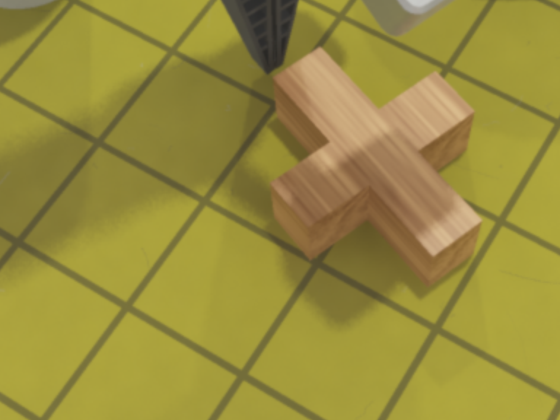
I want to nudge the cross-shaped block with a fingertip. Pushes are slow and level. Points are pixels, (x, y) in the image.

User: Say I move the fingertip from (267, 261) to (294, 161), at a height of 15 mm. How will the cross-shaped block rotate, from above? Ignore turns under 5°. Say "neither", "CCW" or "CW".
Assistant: CW
